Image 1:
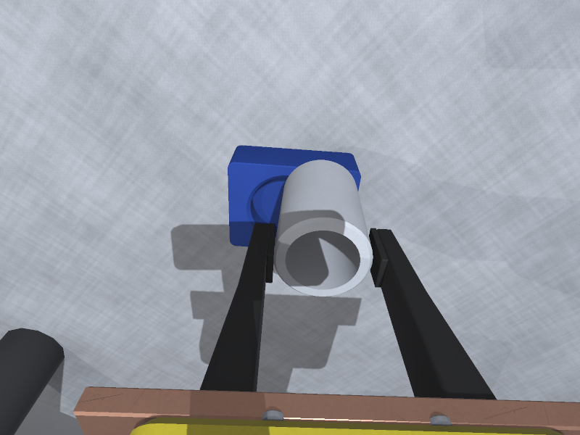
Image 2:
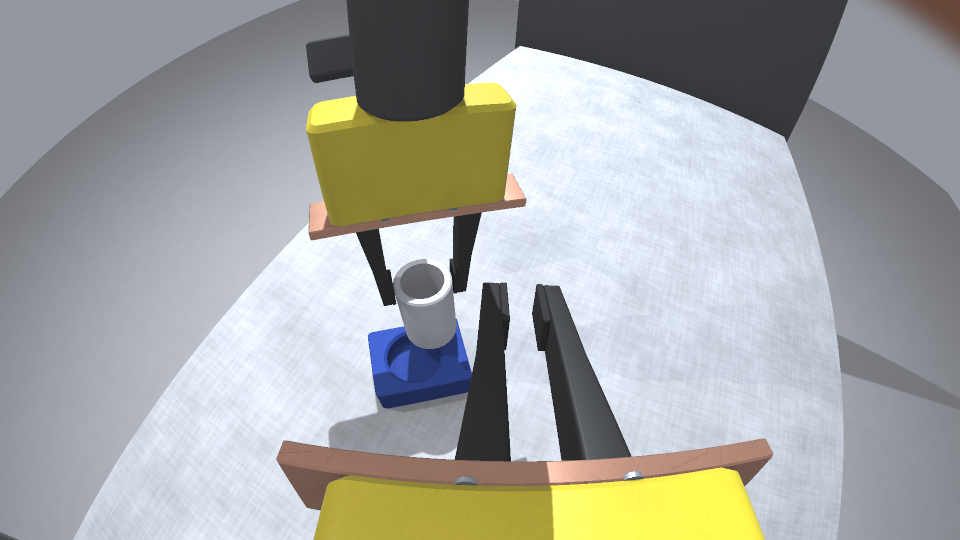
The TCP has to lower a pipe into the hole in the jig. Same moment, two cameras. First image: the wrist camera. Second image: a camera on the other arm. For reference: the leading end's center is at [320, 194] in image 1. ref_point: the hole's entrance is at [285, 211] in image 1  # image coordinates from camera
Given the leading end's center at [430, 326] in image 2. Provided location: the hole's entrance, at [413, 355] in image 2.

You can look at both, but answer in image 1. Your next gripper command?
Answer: Swing the pipe's rear end 2 deg to the right, pivoting on its leading end. Shift the pipe 18.9 mm to the left and 14.9 mm further from the camera. Then guide it straight in.
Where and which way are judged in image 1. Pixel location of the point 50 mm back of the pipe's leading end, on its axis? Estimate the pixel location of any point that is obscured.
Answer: [322, 252]
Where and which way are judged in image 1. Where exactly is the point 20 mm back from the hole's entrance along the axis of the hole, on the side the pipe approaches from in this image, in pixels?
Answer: [284, 230]
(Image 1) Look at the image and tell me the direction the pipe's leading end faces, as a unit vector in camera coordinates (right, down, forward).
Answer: [0.06, -0.51, 0.86]
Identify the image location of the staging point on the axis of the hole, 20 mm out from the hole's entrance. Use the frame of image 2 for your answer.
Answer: [410, 342]
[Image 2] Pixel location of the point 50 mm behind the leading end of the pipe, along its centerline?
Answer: [423, 286]
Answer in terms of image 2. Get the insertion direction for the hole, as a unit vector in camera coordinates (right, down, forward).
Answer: [-0.04, 0.63, 0.78]
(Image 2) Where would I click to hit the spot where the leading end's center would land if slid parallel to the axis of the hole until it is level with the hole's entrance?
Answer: [431, 332]
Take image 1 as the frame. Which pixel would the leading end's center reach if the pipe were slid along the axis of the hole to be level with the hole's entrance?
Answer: [319, 186]
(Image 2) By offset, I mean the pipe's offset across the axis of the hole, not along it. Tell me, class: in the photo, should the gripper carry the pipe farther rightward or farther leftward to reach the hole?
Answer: It should carry it farther leftward.
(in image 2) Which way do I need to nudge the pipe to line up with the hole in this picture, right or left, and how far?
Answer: Left, 16.8 mm
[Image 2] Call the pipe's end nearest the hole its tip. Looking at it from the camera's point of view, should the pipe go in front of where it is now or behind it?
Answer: front
